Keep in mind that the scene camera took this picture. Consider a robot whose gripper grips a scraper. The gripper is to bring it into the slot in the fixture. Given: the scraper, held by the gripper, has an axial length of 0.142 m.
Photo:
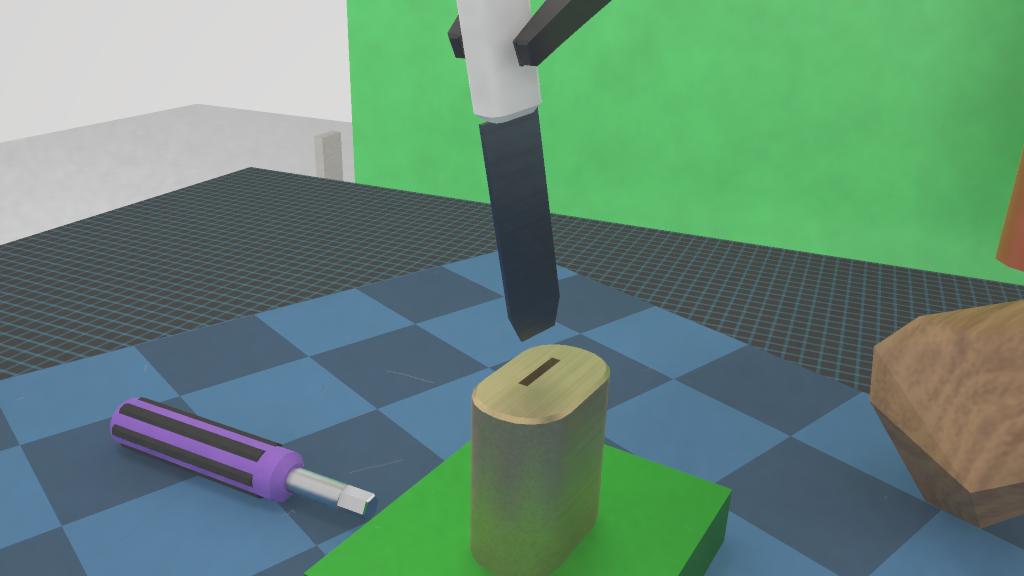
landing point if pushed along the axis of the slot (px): [536, 360]
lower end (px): [537, 333]
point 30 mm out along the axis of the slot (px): [545, 264]

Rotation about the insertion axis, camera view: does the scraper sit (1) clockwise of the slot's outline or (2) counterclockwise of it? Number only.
1

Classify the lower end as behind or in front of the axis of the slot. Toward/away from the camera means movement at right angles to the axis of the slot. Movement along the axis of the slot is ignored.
behind

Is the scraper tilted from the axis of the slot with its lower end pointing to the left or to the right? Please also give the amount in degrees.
9° right

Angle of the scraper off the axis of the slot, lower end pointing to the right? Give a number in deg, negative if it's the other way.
9
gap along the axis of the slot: 8 mm
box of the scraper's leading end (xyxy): [520, 324, 554, 342]

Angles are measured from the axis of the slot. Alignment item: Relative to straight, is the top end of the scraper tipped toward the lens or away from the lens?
The top end is tipped 6° toward the lens.

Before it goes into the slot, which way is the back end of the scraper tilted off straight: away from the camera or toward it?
The back end is tilted 6° toward the camera.

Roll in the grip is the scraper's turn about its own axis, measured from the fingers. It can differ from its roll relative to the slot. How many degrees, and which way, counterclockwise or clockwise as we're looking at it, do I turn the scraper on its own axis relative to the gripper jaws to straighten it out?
20 degrees counterclockwise

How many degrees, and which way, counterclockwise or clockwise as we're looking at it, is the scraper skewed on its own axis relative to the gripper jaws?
20 degrees clockwise
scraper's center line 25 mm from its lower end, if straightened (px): [541, 244]
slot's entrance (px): [539, 371]
